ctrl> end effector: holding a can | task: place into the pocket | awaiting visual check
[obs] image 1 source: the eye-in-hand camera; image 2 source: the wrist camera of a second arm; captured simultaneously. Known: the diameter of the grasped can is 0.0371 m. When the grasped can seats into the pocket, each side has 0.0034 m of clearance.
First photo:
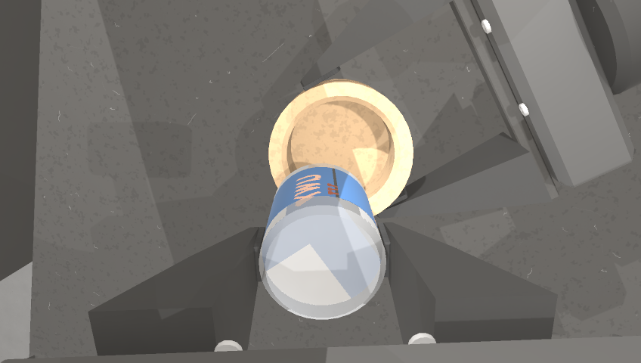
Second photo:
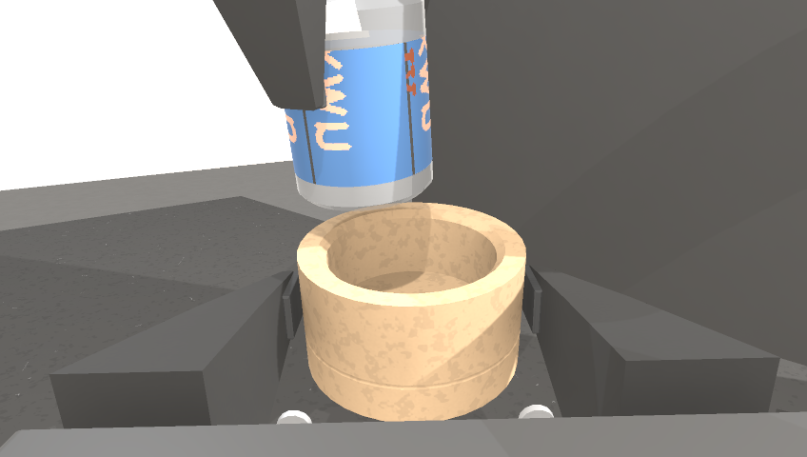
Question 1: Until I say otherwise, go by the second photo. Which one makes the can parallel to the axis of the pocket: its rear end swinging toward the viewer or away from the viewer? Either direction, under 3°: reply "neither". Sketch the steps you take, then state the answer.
Leading end at (366, 186)
30 mm back along its center line: (354, 76)
If it were straight, that would be at (360, 75)
The difference has a component of 0.2 px toward the viewer
At about 0.68 px/mm, that's 0.2 / 0.68 = 0.3 mm
Its rear end leans asin(0.3 / 30) = 1° that way, so its leading end points away from the viewer
Answer: neither
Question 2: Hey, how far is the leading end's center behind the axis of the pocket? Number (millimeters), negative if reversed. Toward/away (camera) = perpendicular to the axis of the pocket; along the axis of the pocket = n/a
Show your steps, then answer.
The second photo: leading end at (366, 186), pocket at (411, 244)
The first photo: leading end at (320, 207), pocket at (340, 156)
Let g be the gap along the axis, d the offset away from the second photo's camera, and s the offset to the right in the second photo
s ≈ -11.4 mm
In the second photo it looks 16.2 mm out along the axis: 0.9 g + 0.44 d + 0.02 s = 16.2
In the first photo it looks -9.4 mm across the axis (right is positive): -0.89 d - 0.45 s = -9.4
Solving: g = 10.3 mm, d = 16.3 mm
Answer: 16.3
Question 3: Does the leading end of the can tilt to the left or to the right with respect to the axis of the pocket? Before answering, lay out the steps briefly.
Leading end at (366, 186)
30 mm back along its center line: (354, 76)
If it were straight, that would be at (360, 75)
The difference has a component of 6.1 px to the left
At about 3.96 px/mm, that's 6.1 / 3.96 = 1.5 mm
Its rear end leans asin(1.5 / 30) = 3° that way, so its leading end points to the right
Answer: right
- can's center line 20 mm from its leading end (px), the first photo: (321, 228)
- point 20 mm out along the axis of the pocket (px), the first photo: (341, 167)
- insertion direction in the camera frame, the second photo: [0.02, 0.91, 0.42]
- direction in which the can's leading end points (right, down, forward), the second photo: [0.07, 0.90, 0.43]
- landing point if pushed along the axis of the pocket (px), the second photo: (368, 220)
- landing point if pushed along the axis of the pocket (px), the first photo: (321, 199)
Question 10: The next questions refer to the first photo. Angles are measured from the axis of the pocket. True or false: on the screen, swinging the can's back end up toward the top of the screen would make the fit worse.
False
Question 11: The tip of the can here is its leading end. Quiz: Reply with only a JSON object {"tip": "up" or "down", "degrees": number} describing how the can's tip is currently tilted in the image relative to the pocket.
{"tip": "up", "degrees": 2}
